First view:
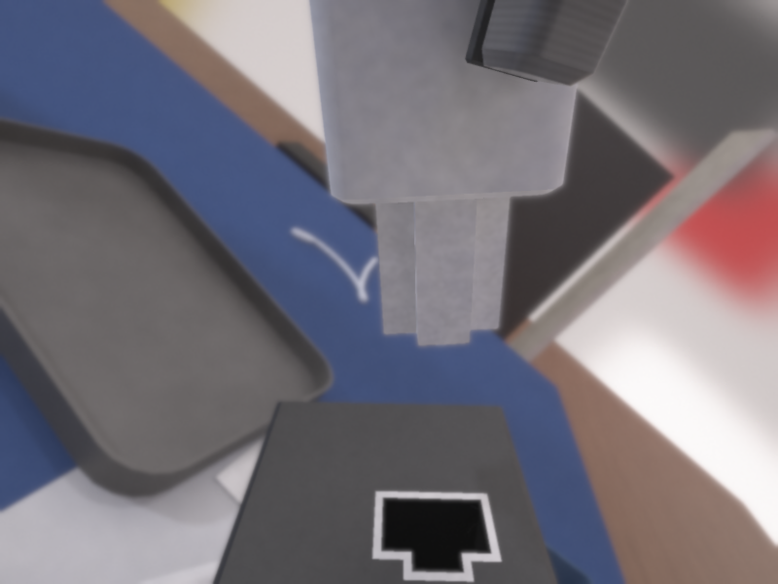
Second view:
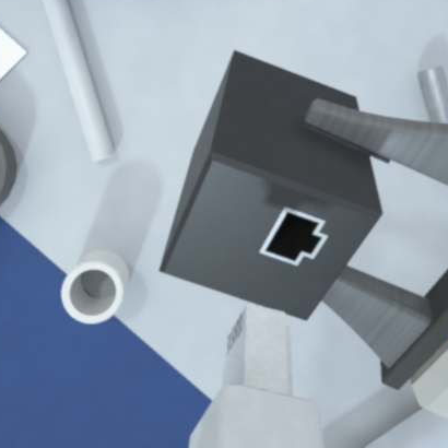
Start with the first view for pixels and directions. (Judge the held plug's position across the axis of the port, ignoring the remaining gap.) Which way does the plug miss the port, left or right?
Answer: left
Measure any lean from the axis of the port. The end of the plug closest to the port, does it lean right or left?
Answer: It leans right.
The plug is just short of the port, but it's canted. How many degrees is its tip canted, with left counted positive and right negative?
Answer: -2.9°
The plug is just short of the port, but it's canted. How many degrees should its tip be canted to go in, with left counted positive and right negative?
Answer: +2.9°
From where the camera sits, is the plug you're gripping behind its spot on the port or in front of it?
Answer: Behind
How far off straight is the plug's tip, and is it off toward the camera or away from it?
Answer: 4.6°, away from the camera
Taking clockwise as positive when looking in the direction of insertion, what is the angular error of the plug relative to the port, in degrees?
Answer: -1.9°
